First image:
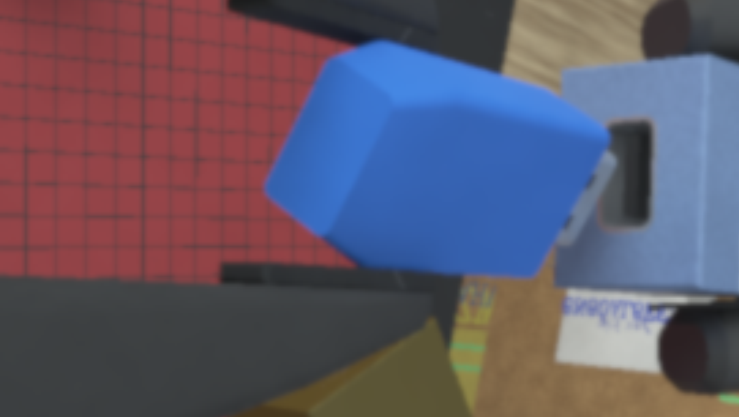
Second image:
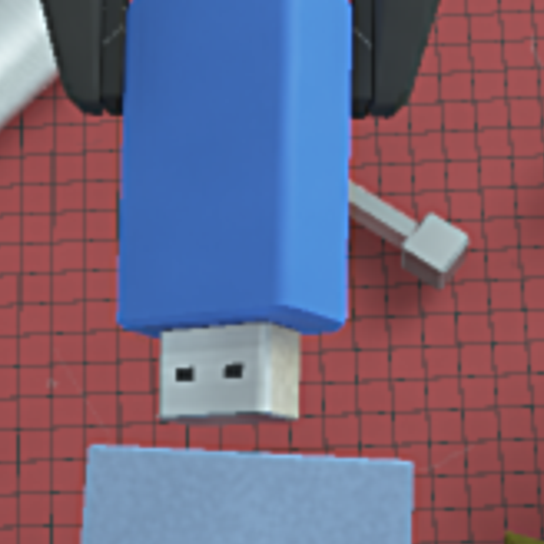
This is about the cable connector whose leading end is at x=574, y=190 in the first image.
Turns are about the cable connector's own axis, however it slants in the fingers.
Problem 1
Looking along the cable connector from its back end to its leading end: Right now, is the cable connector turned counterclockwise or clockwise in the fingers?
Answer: Clockwise
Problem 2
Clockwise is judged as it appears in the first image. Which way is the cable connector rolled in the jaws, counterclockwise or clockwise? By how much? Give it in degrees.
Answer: Clockwise, 31.6°
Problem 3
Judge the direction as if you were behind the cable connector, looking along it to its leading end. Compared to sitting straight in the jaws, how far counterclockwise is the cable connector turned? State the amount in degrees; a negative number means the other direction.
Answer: -31.6
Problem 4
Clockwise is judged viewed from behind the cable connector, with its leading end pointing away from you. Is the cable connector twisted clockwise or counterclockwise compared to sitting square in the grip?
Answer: Clockwise
